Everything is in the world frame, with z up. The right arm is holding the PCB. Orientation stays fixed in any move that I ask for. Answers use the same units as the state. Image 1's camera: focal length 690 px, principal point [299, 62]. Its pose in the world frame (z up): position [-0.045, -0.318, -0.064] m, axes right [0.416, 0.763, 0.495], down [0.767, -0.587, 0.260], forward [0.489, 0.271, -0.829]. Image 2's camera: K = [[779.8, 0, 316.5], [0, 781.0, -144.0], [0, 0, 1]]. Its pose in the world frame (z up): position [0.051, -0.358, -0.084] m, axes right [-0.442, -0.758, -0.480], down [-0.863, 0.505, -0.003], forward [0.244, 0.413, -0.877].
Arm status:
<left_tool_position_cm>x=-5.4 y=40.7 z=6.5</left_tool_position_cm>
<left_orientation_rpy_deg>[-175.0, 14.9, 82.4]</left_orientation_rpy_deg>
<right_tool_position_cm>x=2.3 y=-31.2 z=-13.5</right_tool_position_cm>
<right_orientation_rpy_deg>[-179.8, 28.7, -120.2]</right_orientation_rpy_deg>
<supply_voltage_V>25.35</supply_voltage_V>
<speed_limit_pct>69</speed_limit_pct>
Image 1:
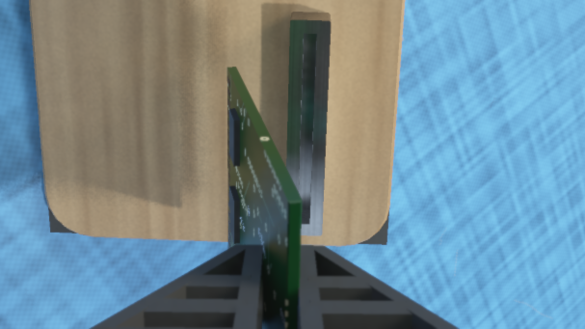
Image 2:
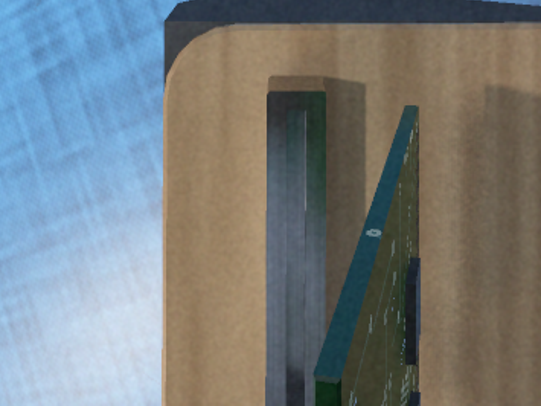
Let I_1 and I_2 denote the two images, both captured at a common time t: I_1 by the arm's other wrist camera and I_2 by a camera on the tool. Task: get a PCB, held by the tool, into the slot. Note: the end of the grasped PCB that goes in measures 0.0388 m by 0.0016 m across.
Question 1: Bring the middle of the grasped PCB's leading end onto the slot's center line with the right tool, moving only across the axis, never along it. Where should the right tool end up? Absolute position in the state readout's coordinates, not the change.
x=2.6 y=-30.0 z=-12.8
